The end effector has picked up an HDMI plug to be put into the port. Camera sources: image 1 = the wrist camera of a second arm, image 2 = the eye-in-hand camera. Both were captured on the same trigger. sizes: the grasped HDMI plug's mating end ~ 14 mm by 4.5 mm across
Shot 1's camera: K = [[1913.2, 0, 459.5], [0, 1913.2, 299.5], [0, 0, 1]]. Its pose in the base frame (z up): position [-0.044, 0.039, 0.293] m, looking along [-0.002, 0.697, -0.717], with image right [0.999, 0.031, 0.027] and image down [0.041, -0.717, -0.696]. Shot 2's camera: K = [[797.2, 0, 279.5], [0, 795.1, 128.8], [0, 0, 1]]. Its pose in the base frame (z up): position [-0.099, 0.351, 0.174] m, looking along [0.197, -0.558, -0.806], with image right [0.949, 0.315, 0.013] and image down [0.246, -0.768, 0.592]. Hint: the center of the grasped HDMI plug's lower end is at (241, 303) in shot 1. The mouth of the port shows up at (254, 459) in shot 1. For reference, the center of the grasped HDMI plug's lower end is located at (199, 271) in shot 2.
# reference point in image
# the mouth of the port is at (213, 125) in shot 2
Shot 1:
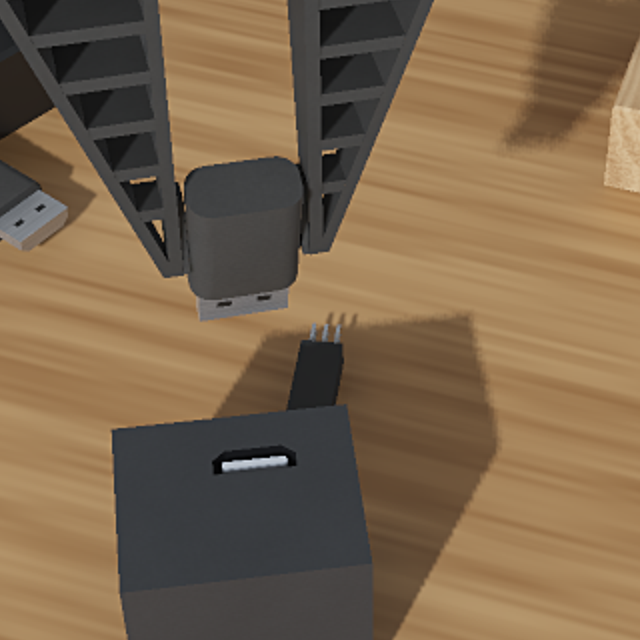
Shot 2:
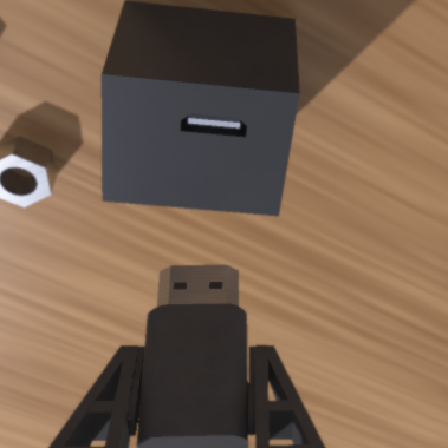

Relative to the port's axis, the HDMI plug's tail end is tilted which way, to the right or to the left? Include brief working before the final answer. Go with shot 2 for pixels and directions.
Tip at (199, 271)
30 mm back along its center line: (193, 440)
If it were straight, that would be at (185, 420)
The difference has a component of 9.8 px to the right
At about 6.69 px/mm, that's 9.8 / 6.69 = 1.5 mm
Its tail end leans asin(1.5 / 30) = 3° that way, so its tip points to the left
Answer: right

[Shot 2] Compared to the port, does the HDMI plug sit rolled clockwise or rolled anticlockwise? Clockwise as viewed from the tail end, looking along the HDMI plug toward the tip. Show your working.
Across its tip, its midline runs from (159, 271) to (238, 270)
Matched to the port, that would run from (159, 269) to (238, 272)
So it's rolled about 6° anticlockwise
Answer: anticlockwise

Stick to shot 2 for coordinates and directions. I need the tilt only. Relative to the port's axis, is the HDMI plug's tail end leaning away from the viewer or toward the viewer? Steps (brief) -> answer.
If it were straight, the HDMI plug would be seen about 47° from end-on
It's seen about 58° from end-on
Its tail end leans 58 - 47 = 11° away from the viewer, so its tip points toward the viewer
Answer: away

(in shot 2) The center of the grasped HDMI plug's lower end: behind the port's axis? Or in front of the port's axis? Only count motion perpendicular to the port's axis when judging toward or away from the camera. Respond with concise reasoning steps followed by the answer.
Shot 2: tip at (199, 271), port at (213, 125)
Shot 1: tip at (241, 303), port at (254, 459)
Let g be the gap along the axis, d the offset away from shot 2's camera, and s the offset to the right in shot 2
s ≈ -0.2 mm
In shot 2 it looks 26.1 mm out along the axis: 0.59 g + 0.81 d = 26.1
In shot 1 it looks 24.5 mm out along the axis: 0.64 g - 0.77 d + 0.02 s = 24.5
Solving: g = 41.1 mm, d = 2.3 mm
Answer: behind
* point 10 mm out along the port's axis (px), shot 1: (251, 421)
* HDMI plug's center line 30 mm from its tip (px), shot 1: (243, 191)
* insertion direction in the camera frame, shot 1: [-0.03, 0.70, 0.72]
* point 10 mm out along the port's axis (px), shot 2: (211, 153)
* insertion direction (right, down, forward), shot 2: [-0.01, -0.59, 0.81]
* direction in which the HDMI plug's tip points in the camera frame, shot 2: [-0.04, -0.74, 0.67]
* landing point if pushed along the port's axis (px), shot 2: (212, 133)
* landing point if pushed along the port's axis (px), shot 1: (254, 469)

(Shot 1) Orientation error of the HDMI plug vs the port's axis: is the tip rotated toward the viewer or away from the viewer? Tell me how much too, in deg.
away, 12°

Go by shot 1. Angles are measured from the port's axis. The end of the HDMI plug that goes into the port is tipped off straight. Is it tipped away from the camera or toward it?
away
